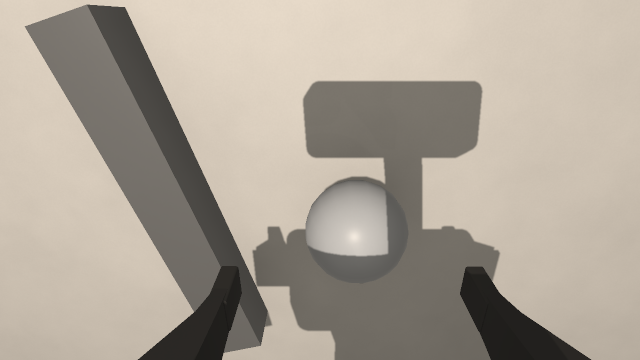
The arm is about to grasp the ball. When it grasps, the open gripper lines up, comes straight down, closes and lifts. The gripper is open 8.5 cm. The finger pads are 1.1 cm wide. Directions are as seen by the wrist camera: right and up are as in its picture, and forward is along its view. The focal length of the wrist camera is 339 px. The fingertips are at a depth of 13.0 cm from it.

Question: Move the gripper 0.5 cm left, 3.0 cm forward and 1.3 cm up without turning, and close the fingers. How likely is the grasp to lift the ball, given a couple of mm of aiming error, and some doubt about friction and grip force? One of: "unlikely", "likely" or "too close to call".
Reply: too close to call
